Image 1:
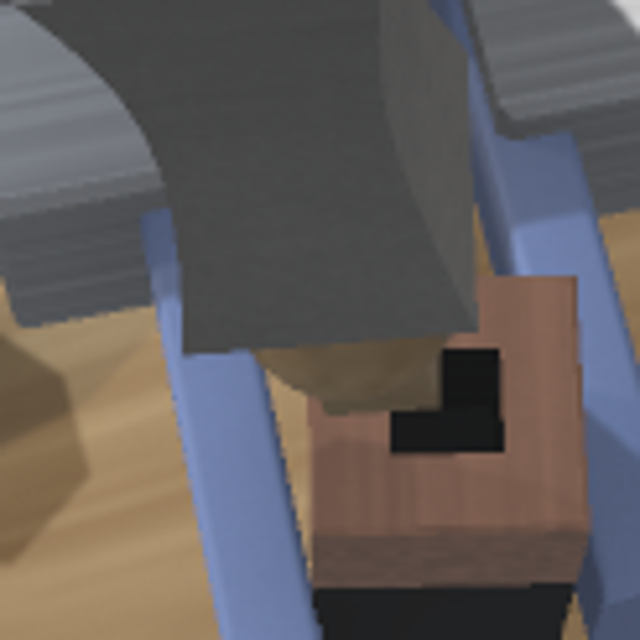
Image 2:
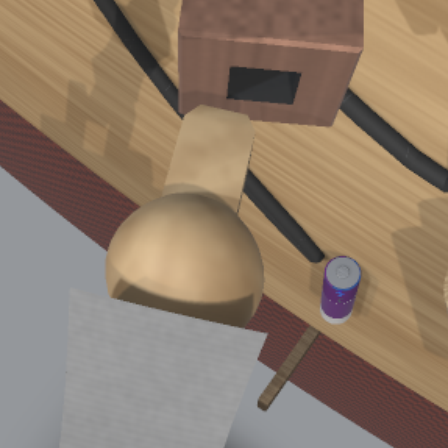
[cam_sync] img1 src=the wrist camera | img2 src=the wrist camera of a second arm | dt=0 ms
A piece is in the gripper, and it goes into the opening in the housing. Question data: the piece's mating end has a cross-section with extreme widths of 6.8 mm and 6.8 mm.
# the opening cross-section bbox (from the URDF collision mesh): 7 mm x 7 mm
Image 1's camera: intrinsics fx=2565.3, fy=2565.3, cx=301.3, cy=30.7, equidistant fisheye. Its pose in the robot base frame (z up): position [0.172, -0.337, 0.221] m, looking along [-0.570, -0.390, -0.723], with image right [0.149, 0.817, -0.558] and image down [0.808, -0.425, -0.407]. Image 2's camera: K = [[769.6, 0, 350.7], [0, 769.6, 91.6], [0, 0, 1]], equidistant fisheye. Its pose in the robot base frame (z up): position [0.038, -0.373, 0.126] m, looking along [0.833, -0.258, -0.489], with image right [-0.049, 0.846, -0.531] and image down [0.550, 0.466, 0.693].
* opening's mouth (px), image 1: [446, 401]
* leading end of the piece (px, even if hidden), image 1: [387, 376]
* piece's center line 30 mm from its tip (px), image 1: [301, 120]
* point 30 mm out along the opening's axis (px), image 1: [464, 190]
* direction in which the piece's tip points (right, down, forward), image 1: [0.17, 0.54, 0.82]
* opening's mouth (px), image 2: [262, 86]
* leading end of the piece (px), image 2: [223, 121]
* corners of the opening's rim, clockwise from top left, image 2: [230, 65], [301, 72], [292, 104], [226, 98]
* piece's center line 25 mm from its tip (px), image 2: [162, 371]
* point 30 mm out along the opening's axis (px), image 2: [248, 391]
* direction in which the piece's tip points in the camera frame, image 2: [0.14, -0.82, 0.55]
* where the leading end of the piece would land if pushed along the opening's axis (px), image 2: [226, 82]
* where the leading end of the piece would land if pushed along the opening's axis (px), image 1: [386, 402]
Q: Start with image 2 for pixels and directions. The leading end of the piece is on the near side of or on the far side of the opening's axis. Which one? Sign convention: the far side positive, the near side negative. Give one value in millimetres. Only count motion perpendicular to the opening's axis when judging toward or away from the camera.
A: -0.1
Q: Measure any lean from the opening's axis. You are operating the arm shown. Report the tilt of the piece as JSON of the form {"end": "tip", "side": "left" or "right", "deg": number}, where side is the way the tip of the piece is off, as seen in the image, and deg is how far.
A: {"end": "tip", "side": "right", "deg": 9}
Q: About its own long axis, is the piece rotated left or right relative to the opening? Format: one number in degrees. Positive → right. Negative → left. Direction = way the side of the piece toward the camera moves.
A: 0
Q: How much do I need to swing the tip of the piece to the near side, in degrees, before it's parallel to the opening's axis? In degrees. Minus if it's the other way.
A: 5
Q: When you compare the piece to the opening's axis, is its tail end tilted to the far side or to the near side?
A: near side
